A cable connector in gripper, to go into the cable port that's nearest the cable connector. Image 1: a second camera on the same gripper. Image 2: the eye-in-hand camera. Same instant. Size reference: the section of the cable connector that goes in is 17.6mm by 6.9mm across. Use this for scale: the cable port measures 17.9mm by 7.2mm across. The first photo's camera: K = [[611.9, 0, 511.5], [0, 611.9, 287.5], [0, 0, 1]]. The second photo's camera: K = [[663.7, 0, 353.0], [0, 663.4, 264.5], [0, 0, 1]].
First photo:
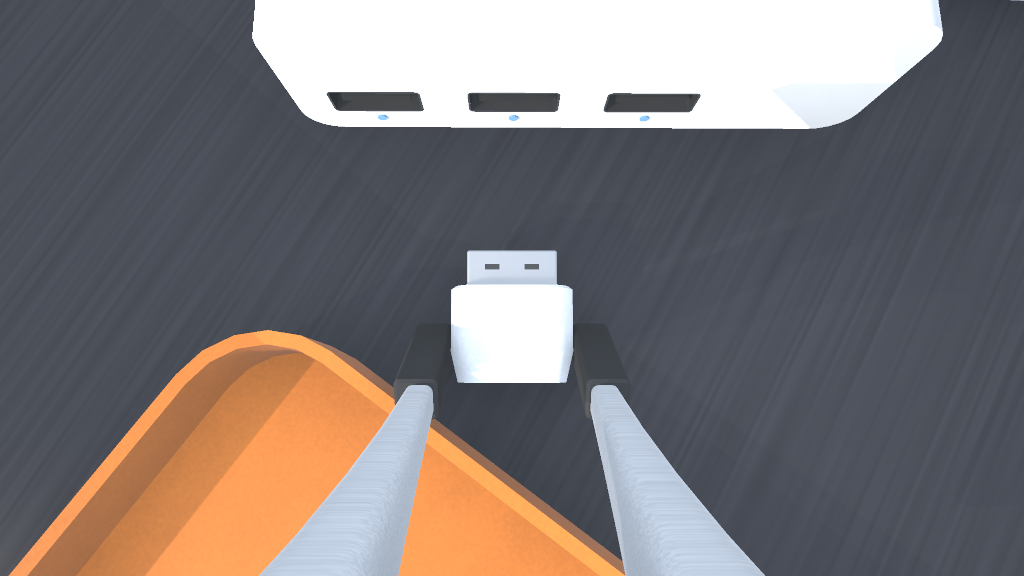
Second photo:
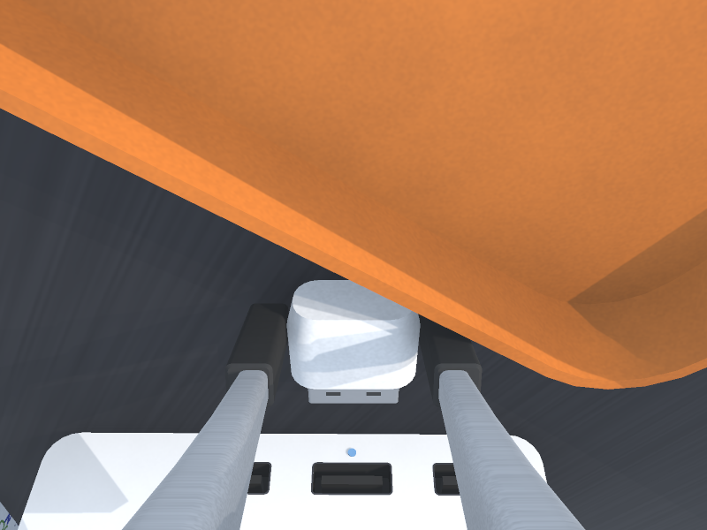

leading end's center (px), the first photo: [511, 253]
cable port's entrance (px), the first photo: [513, 102]
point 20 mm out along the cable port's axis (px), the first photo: [513, 195]
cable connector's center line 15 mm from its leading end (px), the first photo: [511, 327]
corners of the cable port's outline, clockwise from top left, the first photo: [468, 93], [558, 93], [556, 111], [471, 110]
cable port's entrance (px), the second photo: [351, 478]
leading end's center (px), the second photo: [353, 389]
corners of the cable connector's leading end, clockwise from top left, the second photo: [310, 376], [396, 376], [398, 404], [308, 404]
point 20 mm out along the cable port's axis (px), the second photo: [352, 434]
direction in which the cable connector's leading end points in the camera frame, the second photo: [0.00, 0.74, 0.67]
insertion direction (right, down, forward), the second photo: [0.00, 0.69, 0.73]
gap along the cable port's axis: 31 mm
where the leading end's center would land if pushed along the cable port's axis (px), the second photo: [353, 462]
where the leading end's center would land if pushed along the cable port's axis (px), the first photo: [512, 111]
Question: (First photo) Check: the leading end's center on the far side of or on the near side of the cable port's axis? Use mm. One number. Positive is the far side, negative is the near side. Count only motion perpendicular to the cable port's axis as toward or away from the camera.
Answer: 4
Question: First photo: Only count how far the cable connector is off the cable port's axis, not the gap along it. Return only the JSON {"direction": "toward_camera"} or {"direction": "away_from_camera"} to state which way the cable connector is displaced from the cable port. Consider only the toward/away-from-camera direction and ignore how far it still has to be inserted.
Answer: {"direction": "away_from_camera"}
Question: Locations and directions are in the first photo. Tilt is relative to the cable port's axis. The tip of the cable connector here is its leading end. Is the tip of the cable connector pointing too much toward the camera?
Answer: Yes
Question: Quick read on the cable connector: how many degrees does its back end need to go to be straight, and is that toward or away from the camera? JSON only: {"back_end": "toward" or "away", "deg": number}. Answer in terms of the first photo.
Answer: {"back_end": "toward", "deg": 4.6}
